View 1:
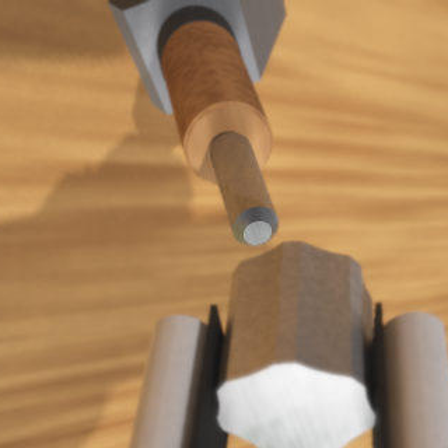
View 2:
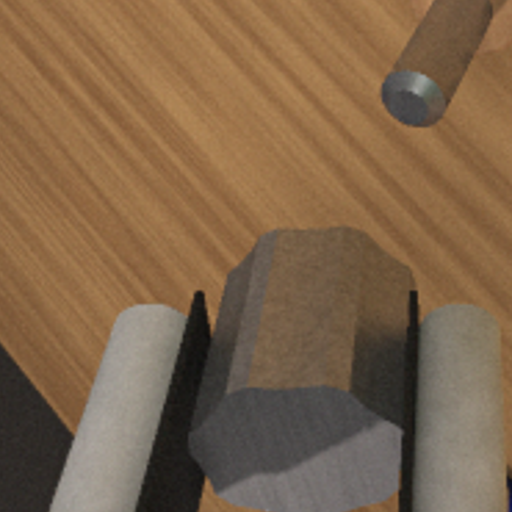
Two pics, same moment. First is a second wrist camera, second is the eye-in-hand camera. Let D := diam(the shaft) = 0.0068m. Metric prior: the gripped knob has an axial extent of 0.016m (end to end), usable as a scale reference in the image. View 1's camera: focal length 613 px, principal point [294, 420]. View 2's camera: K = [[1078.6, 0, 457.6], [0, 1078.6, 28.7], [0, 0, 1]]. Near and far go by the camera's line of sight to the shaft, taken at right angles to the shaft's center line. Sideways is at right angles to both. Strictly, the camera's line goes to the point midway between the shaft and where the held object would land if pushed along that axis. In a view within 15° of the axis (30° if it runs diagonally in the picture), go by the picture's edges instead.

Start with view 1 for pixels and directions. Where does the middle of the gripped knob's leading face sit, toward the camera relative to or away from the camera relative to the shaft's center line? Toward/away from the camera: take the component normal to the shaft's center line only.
toward
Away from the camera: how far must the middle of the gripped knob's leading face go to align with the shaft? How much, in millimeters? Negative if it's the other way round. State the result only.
6.2
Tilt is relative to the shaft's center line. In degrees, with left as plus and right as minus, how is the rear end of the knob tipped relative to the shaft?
+16°
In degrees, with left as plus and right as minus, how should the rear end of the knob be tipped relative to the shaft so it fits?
-16°
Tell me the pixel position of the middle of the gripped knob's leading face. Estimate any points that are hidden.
[300, 294]
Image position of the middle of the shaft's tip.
[257, 233]
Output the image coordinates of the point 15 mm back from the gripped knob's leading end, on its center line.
[295, 402]
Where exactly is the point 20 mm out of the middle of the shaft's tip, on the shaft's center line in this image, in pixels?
[292, 338]
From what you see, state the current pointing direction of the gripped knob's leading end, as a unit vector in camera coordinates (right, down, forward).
[0.04, -0.85, 0.53]
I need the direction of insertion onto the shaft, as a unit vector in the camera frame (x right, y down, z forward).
[-0.25, -0.81, 0.53]
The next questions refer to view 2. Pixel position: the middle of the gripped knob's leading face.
[322, 290]
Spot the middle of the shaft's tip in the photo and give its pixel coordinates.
[408, 107]
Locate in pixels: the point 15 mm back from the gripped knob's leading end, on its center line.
[301, 438]
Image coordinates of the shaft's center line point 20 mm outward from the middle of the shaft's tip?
[331, 245]
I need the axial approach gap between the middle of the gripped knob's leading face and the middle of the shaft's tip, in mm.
19.3 mm
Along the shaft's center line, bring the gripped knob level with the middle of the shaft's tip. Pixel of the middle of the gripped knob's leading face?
[395, 156]
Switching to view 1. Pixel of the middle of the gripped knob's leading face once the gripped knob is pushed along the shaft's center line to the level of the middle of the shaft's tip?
[263, 192]
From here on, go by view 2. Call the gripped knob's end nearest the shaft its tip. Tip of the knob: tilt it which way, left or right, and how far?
15° to the right
